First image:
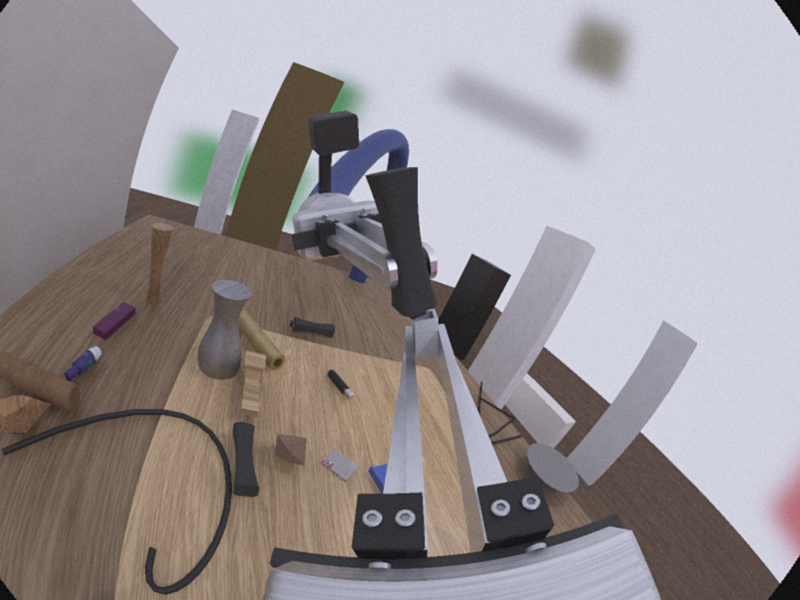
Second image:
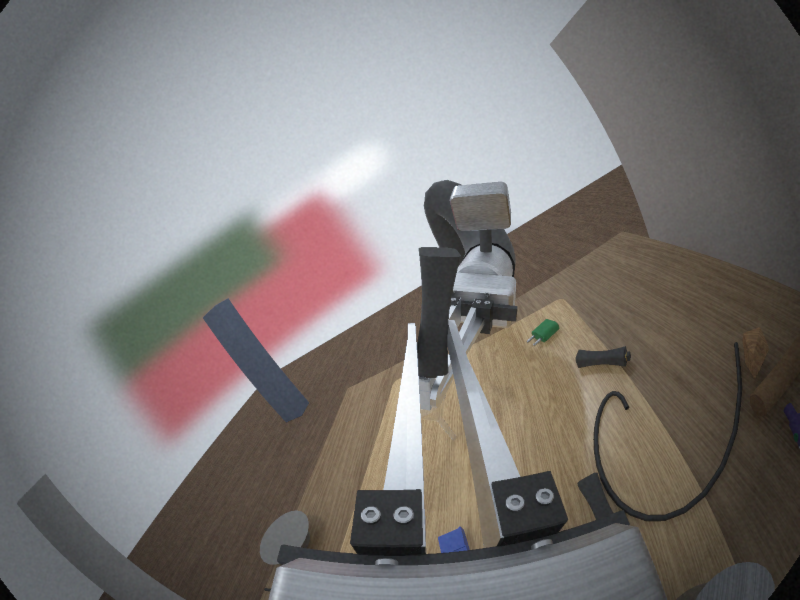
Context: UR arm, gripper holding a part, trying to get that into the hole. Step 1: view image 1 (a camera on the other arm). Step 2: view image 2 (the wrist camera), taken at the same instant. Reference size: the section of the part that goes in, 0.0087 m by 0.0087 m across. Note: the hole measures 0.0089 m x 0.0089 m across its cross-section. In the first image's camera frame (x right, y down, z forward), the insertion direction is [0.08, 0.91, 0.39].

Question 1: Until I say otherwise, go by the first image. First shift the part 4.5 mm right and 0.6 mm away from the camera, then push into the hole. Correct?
Not yet. Tilt the part's tail end 5° right and 4° away from the camera, pivoting on its tip. Turn it 21° clockwise, as seen from its tail end. Then make that move, and push it straight in.

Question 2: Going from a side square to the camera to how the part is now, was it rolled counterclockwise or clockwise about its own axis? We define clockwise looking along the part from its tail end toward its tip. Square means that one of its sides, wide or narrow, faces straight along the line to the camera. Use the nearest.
counterclockwise
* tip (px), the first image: (415, 313)
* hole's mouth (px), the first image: (424, 314)
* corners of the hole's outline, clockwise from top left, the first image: (415, 311), (431, 310), (434, 317), (416, 319)
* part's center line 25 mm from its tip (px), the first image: (408, 270)
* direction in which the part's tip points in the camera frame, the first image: [0.18, 0.87, 0.45]
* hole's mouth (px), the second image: (422, 374)
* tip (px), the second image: (429, 373)
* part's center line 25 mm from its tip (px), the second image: (432, 337)
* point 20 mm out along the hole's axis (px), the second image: (420, 346)
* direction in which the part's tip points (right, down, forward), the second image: [-0.01, 0.93, 0.37]
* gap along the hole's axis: 1.2 mm
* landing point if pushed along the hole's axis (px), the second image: (429, 375)
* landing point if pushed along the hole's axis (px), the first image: (415, 315)

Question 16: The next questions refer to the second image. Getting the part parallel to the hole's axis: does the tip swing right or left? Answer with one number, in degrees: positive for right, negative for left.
6

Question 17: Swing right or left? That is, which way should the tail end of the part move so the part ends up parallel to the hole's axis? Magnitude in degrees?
left, 6°
